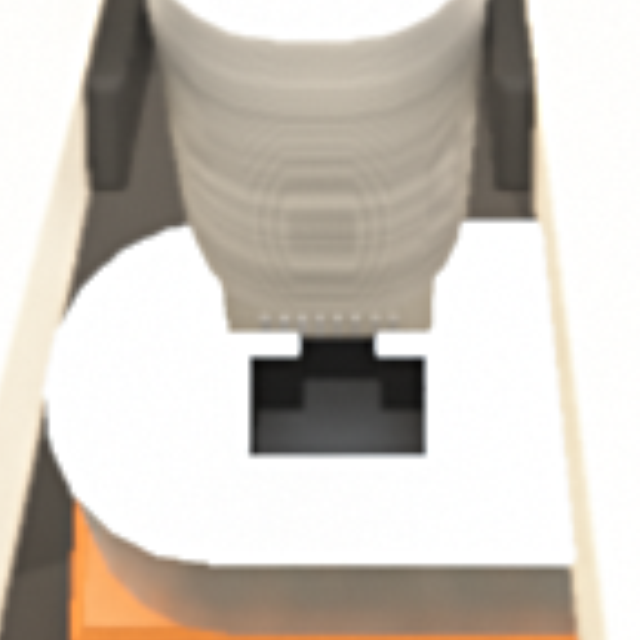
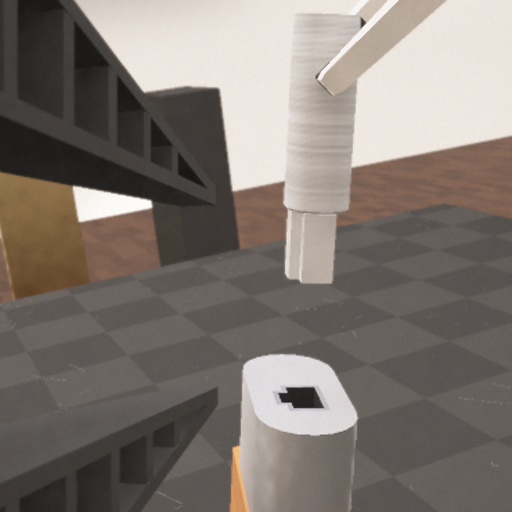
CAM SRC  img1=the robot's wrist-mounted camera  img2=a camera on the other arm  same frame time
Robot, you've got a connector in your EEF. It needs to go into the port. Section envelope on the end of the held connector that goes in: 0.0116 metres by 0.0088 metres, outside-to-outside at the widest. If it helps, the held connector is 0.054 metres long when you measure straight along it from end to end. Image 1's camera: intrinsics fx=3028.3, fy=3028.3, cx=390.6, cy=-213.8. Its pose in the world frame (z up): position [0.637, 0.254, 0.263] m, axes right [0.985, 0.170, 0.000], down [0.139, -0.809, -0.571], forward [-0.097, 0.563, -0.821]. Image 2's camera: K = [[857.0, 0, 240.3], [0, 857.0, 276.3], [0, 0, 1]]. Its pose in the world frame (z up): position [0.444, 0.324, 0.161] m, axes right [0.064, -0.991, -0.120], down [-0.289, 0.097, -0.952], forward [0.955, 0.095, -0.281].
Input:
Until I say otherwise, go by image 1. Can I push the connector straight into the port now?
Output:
Yes. It's lined up and straight, so push it straight in.
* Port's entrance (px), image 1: x=338, y=404
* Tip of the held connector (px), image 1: x=330, y=278
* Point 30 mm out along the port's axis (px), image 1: x=329, y=268
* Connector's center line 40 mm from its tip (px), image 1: x=319, y=18
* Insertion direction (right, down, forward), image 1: [0.00, 0.44, 0.90]
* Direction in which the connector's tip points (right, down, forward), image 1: [-0.01, 0.44, 0.90]
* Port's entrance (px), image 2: x=304, y=397
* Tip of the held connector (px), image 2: x=311, y=276
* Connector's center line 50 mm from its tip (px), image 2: x=325, y=36
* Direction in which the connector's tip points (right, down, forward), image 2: [-0.04, 0.96, 0.26]
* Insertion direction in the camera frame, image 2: [-0.04, 0.96, 0.27]
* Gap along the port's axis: 28.2 mm
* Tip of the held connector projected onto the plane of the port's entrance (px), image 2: x=304, y=397
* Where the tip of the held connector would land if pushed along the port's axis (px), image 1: x=338, y=404
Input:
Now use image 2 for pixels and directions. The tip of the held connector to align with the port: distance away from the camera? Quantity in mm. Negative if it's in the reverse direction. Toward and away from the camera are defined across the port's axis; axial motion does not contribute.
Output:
0.0
